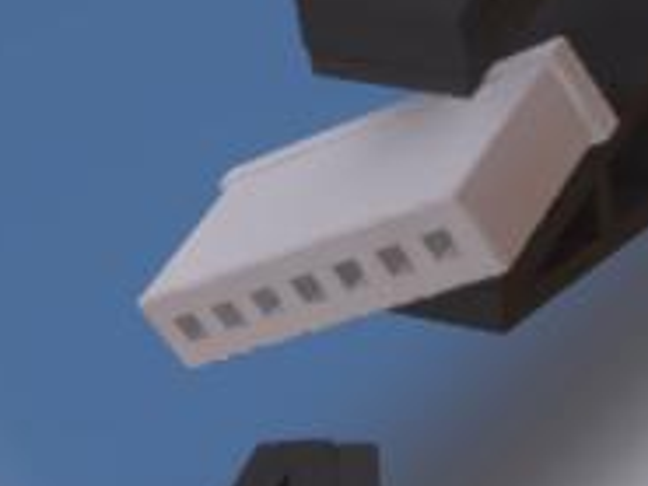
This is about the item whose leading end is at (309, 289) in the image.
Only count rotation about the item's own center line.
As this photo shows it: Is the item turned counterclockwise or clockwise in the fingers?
counterclockwise
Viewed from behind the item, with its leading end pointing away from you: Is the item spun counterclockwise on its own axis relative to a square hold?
no
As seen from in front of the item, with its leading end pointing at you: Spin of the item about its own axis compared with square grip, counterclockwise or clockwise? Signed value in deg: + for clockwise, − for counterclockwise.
-29.1
